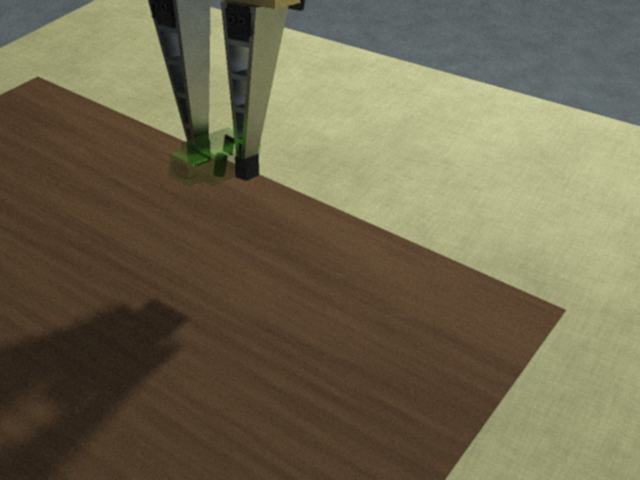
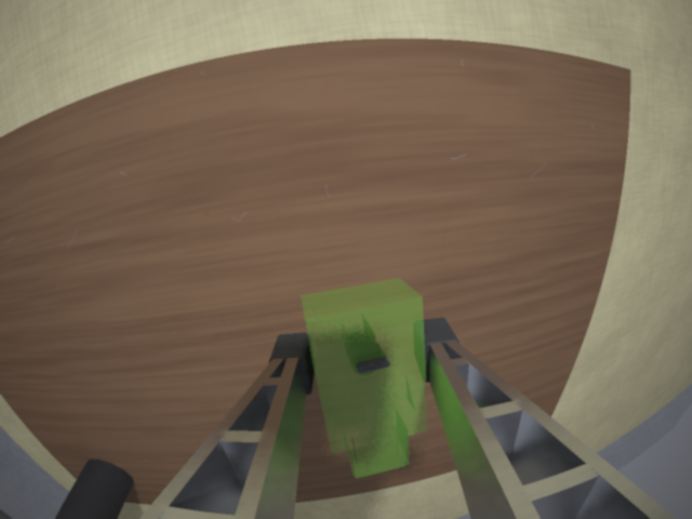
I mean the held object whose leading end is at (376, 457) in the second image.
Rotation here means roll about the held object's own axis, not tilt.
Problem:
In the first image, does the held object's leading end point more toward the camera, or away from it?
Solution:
Toward
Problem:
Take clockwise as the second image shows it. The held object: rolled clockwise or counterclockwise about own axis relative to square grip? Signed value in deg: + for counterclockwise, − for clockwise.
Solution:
+10
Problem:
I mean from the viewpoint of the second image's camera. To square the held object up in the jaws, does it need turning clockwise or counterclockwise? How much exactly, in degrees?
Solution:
10° clockwise
